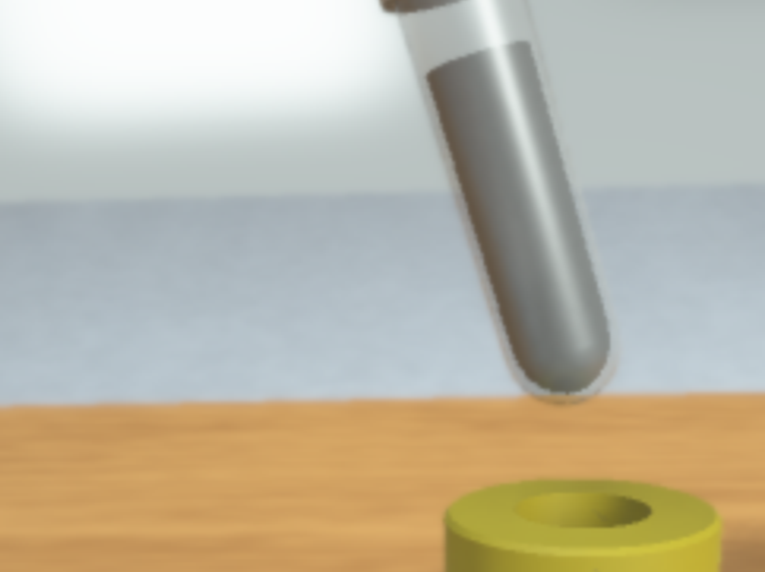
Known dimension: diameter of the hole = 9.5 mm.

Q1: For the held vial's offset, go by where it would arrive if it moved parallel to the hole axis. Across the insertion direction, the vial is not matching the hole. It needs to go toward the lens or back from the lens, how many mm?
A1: Toward the lens, 7 mm.
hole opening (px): (583, 509)
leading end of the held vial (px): (578, 401)
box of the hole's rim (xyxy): [514, 492, 652, 528]
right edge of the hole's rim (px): (652, 510)
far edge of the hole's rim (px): (583, 492)
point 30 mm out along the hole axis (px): (591, 23)
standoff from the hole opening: 6 mm
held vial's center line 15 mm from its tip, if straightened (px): (582, 182)
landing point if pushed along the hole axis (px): (577, 484)
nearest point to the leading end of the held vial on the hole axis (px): (584, 420)
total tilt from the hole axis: 17.3 degrees
